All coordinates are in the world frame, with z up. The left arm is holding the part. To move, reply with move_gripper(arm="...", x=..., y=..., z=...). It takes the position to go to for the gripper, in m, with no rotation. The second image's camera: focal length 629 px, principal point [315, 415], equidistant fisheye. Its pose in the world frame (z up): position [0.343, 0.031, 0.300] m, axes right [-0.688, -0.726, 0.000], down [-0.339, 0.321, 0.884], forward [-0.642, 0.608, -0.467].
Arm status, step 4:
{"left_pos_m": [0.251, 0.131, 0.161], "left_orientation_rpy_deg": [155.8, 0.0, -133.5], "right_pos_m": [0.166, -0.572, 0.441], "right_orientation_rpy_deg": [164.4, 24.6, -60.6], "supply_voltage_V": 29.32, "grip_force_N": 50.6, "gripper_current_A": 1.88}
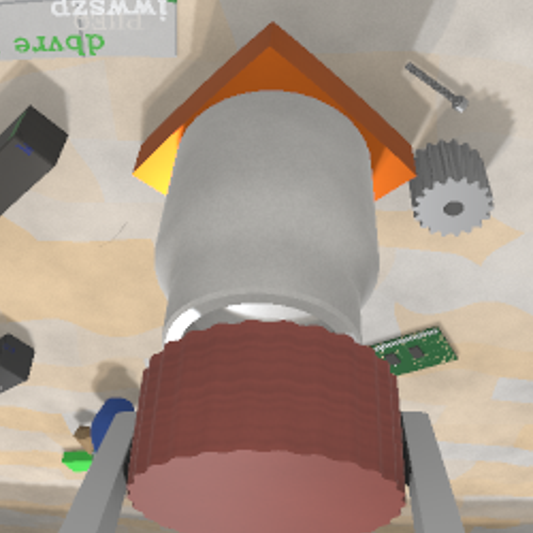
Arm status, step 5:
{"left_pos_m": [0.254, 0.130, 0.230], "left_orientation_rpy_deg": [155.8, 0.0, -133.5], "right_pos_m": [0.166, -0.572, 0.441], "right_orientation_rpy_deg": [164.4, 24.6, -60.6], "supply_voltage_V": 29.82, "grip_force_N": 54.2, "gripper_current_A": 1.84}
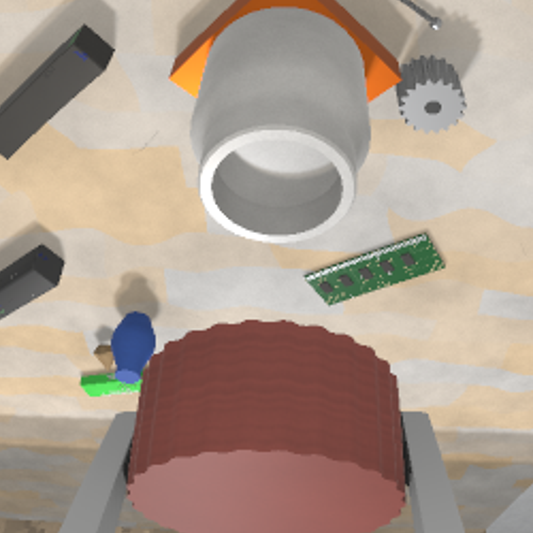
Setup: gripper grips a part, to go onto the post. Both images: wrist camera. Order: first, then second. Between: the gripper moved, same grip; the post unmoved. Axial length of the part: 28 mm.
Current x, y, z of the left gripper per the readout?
[0.254, 0.130, 0.230]
